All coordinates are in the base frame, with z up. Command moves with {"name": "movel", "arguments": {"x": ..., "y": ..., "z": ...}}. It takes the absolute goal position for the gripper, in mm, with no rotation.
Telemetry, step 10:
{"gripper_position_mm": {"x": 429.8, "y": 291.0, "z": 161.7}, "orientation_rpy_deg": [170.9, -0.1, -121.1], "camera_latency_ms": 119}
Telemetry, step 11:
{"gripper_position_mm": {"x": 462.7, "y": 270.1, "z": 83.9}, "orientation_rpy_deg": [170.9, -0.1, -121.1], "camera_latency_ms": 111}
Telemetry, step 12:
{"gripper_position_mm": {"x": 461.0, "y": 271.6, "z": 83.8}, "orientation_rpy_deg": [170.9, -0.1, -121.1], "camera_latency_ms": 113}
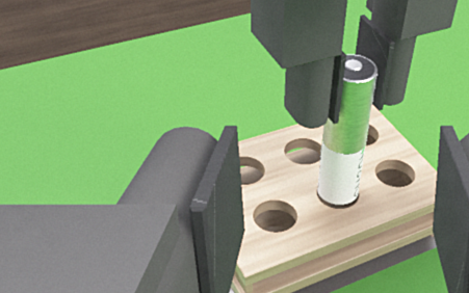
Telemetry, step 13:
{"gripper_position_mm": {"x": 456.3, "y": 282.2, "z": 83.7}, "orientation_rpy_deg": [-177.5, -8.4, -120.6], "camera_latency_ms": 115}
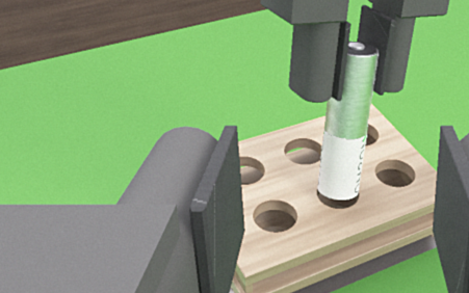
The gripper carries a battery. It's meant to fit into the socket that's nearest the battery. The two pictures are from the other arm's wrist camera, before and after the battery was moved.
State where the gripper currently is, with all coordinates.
{"x": 456.3, "y": 282.2, "z": 83.7}
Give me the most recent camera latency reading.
115 ms
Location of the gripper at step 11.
{"x": 462.7, "y": 270.1, "z": 83.9}
